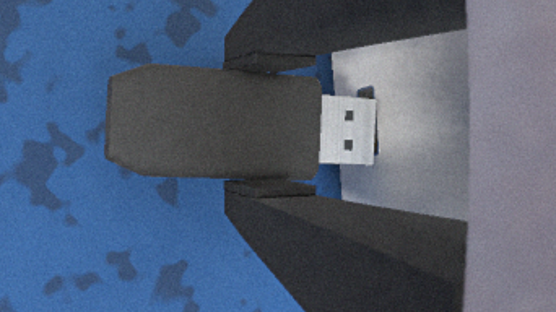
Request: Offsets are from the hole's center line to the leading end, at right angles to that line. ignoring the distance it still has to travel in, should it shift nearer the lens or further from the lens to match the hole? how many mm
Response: further from the lens, 3 mm

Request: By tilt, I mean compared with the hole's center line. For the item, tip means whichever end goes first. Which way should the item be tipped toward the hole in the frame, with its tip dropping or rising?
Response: rising

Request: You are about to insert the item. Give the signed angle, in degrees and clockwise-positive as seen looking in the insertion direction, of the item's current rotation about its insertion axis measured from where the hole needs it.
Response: +7°

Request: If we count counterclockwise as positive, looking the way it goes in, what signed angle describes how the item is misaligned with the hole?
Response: -7°

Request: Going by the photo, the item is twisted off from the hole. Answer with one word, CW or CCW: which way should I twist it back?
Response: CCW

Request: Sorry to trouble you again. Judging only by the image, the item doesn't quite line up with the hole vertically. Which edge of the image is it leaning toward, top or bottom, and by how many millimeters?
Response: Bottom, 2 mm

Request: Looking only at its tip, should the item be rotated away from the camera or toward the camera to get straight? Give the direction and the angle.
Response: Away from the camera, 4°
